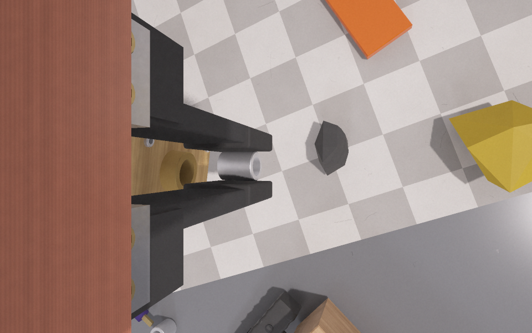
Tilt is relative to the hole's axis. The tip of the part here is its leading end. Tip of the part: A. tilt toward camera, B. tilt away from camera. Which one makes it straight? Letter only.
A
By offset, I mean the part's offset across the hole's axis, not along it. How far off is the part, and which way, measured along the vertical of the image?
5.4 mm toward the top
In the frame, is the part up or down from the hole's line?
It's up from the line in the frame.
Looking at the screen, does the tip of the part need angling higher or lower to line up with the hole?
Higher
